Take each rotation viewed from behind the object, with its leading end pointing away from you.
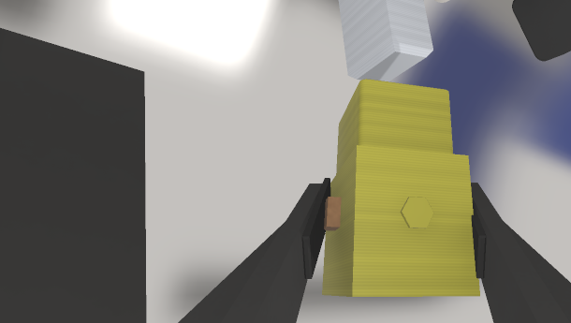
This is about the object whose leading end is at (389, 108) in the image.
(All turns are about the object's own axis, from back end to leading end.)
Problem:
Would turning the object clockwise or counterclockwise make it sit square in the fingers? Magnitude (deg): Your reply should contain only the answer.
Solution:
counterclockwise, 17 degrees

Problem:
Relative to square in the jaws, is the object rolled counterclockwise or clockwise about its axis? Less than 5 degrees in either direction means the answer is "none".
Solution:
clockwise
